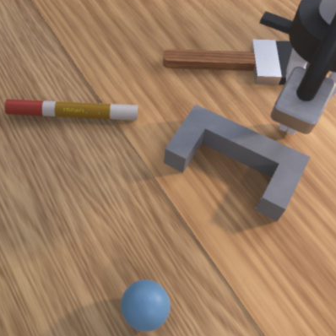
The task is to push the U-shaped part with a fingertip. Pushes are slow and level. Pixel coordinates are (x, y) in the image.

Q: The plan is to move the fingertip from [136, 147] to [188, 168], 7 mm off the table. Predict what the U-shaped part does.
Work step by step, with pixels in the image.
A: In the image, it goes mostly right.
The center of mass is at [237, 154].
The push's line passes below the center of mass.
Pushing right, below the center of mass, turns it counterclockwise.
Answer: It slides, and turns counterclockwise by about 10° (seen from above).
